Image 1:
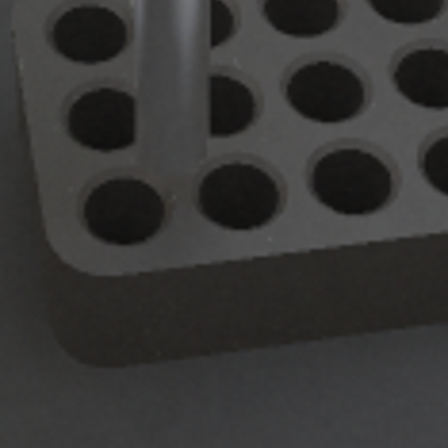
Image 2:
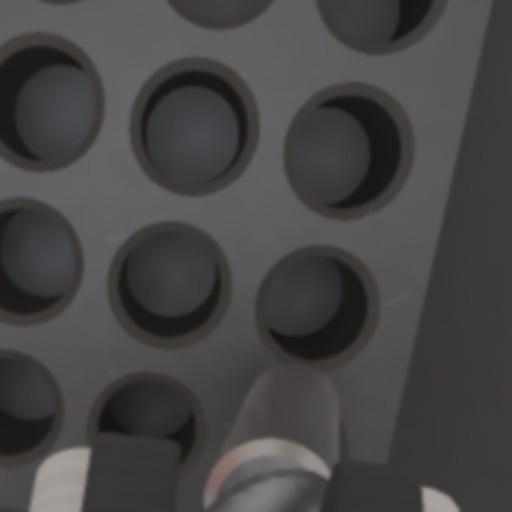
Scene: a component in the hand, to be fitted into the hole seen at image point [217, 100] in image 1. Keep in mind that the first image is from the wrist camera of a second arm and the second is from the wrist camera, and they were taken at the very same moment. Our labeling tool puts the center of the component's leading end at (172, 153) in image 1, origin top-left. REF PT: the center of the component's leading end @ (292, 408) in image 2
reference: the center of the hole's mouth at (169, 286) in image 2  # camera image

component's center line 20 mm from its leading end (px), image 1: (172, 70)
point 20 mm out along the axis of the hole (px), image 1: (223, 30)
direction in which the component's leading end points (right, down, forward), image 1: [0.03, 0.65, 0.76]
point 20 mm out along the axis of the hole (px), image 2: (167, 300)
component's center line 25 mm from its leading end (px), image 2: (283, 447)
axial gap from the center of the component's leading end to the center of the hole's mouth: 1.11 cm
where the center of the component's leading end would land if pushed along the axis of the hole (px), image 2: (285, 393)
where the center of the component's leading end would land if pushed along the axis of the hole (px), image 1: (170, 190)

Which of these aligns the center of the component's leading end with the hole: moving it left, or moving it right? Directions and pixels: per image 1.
right

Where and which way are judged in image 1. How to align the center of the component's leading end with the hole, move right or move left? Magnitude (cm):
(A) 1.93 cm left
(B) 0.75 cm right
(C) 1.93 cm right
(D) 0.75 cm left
B

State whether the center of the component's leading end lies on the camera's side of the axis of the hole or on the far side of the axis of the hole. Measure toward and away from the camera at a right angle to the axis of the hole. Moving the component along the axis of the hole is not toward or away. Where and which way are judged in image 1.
camera's side

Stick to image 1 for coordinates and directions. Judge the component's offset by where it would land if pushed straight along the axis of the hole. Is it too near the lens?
Yes

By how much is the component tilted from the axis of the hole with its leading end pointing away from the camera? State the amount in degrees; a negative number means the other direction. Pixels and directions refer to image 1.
-7.3

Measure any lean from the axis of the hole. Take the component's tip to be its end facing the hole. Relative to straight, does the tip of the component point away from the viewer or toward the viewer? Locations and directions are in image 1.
toward

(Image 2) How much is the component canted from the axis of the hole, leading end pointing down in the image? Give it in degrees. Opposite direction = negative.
0.6
